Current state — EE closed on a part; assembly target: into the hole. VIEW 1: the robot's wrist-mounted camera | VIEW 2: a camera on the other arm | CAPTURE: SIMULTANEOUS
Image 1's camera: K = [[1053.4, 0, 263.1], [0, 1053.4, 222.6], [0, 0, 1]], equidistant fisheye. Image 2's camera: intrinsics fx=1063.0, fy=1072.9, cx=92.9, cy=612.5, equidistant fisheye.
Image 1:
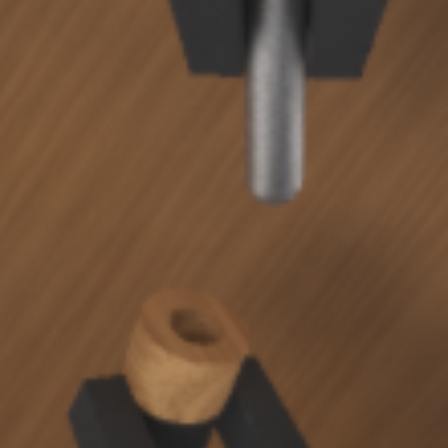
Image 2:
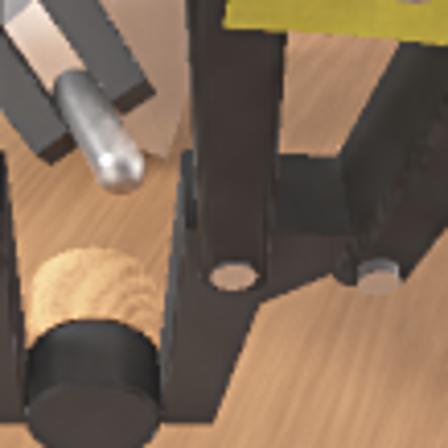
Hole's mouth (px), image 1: (196, 325)
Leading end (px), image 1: (272, 200)
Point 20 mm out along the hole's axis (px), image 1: (233, 225)
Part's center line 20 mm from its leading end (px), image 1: (275, 79)
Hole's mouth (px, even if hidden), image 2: (93, 292)
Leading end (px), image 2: (128, 182)
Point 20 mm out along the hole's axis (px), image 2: (93, 200)
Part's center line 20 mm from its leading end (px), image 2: (95, 124)
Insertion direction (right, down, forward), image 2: [0.00, 0.90, -0.44]
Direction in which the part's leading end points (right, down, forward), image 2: [0.26, 0.79, -0.55]
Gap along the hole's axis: 24.3 mm
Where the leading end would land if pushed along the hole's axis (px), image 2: (131, 292)
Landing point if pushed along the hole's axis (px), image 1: (225, 322)
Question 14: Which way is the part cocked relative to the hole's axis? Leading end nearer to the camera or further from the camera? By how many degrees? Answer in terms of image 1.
Further, 4°
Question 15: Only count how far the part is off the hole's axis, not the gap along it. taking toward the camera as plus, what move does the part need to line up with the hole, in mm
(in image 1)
+3.6 mm
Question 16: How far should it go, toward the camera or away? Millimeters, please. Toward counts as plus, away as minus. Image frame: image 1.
+3.6 mm
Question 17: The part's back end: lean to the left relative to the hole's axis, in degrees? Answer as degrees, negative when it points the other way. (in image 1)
17
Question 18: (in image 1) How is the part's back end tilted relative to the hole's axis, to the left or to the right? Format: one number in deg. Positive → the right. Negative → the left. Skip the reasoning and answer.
-17
